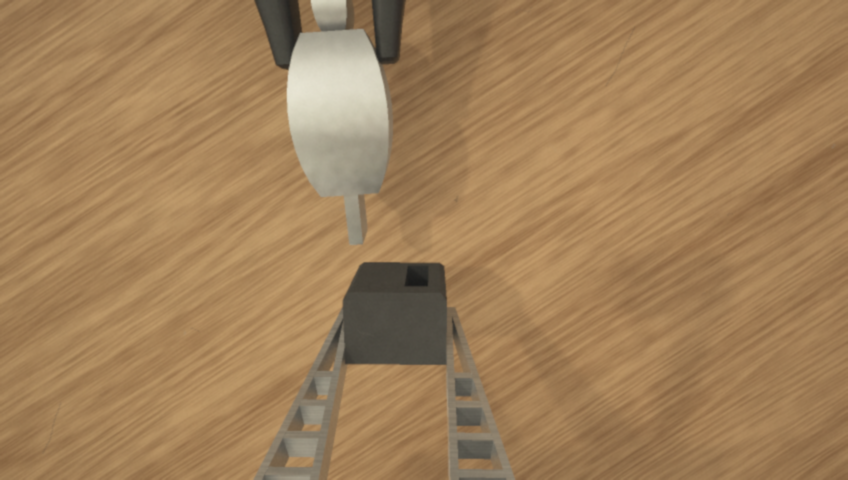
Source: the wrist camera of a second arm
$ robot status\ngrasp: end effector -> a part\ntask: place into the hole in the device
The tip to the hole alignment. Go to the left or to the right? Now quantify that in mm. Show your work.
Tip at [359, 237], hole at [417, 275]
Gap along the axis ≈ 7.3 mm
Pushed straight in, it lands at [359, 258]
Its miss has a component of 57.0 px to the left
Scale that way ≈ 3.19 px/mm
Offset = 57.0 / 3.19 = 17.9 mm
=> Right, 17.9 mm
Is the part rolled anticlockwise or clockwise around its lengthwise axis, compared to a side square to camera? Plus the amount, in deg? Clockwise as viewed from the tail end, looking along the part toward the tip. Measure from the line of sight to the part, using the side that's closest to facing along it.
Clockwise, 8°
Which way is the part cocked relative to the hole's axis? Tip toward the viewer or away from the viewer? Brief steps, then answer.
If it were straight, the part would be seen about 76° from end-on
It's seen about 74° from end-on
Its tail end leans 76 - 74 = 2° toward the viewer, so its tip points away from the viewer
=> Away
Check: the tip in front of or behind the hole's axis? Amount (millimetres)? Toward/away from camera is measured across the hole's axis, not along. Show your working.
Tip at [359, 237], hole at [417, 275]
Gap along the axis ≈ 7.3 mm
Pushed straight in, it lands at [359, 258]
Its miss has a component of 17.7 px away from the viewer
Scale that way ≈ 0.97 px/mm
Offset = 17.7 / 0.97 = 18.2 mm
=> Behind, 18.2 mm
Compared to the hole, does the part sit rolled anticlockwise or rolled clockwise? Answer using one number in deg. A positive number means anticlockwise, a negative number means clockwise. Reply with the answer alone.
2
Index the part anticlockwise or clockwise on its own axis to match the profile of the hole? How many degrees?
Clockwise, 2°
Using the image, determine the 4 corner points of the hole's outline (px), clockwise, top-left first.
[407, 265], [428, 265], [428, 286], [404, 286]
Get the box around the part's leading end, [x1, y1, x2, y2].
[349, 230, 367, 245]
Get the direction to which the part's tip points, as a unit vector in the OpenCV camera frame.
[0.07, 0.96, 0.29]
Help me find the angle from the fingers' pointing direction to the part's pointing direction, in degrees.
0°
